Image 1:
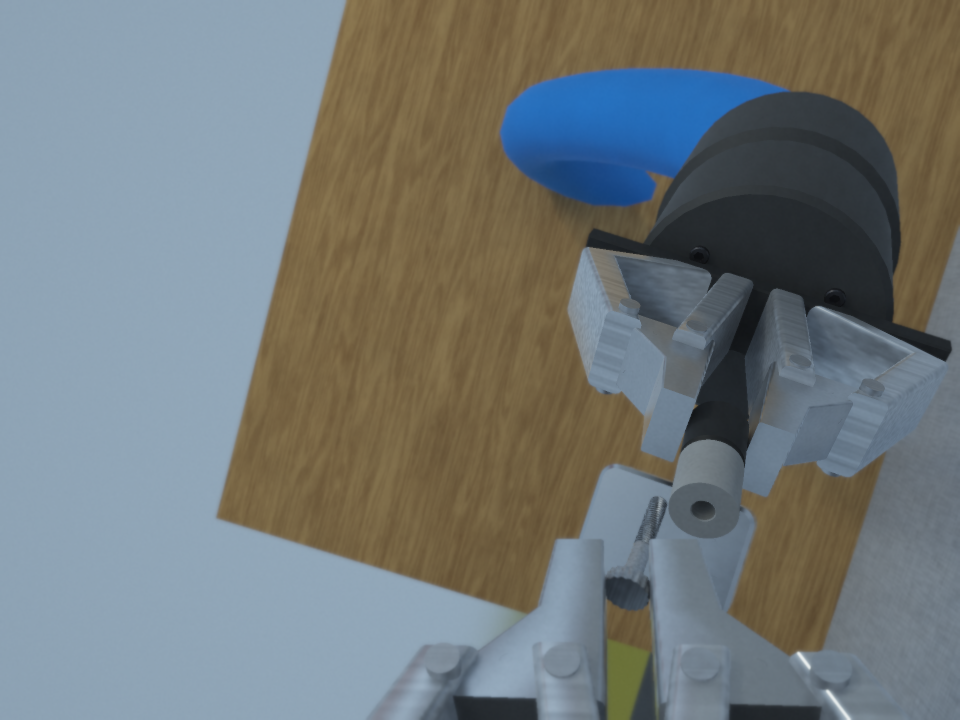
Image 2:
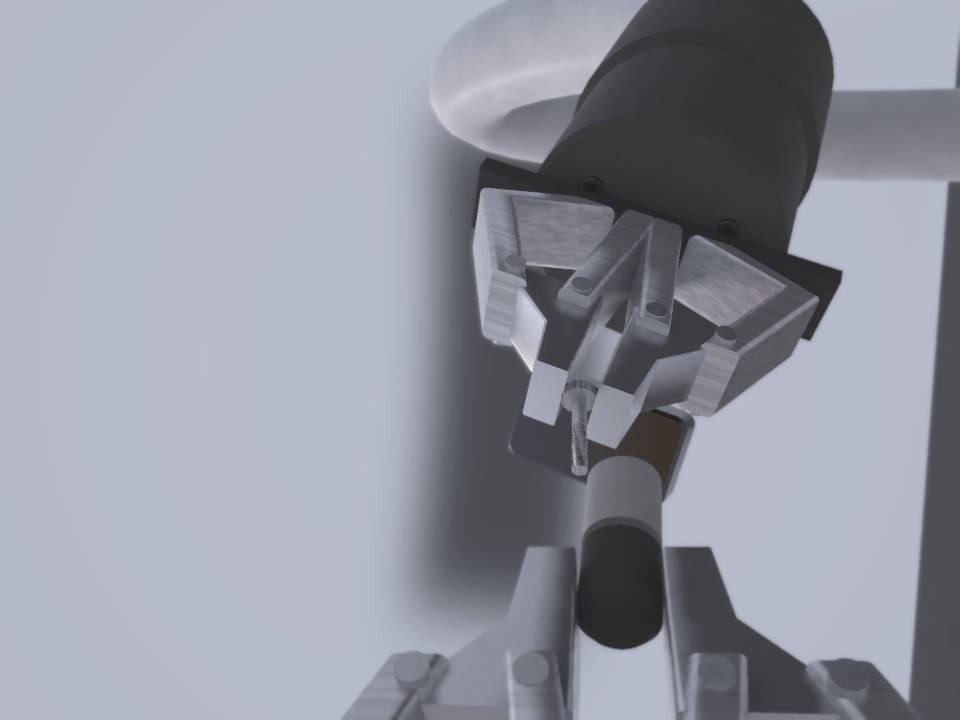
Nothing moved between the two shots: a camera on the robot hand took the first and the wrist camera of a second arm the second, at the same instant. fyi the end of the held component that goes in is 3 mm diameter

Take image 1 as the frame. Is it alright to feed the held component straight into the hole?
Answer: Not yet. Tilt the held component's tail end 5 degrees right and 6 degrees to the near side, pivoting on its tip. Move the held component 8 mm right and 8 mm to the far side. Then guide it straight in.
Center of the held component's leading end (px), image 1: (659, 502)
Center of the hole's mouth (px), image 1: (703, 511)
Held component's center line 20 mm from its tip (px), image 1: (626, 590)
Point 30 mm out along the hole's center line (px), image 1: (682, 633)
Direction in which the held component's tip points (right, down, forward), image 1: [0.40, -0.54, 0.74]
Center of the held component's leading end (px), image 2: (579, 470)
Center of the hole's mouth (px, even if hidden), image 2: (624, 483)
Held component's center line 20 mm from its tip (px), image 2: (579, 394)
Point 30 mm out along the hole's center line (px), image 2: (628, 378)
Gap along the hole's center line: 10 mm
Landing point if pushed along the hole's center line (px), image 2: (575, 509)
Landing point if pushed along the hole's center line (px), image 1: (667, 467)
